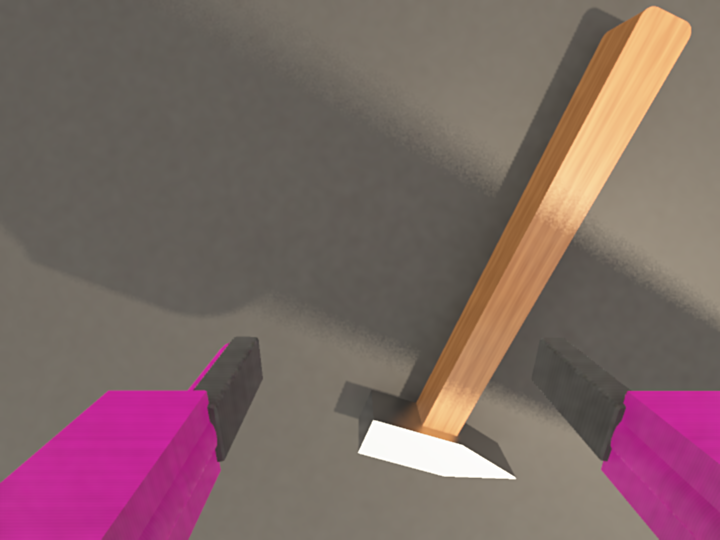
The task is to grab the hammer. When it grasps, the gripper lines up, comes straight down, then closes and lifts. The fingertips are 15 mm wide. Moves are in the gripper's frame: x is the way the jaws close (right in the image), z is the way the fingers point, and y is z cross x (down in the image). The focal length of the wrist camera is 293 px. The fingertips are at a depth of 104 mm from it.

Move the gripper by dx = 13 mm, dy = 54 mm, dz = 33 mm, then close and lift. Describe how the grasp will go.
It's held firmly, and lifts cleanly.

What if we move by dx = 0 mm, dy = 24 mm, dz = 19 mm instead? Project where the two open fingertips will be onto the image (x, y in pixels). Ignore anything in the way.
(279, 380) and (499, 380)
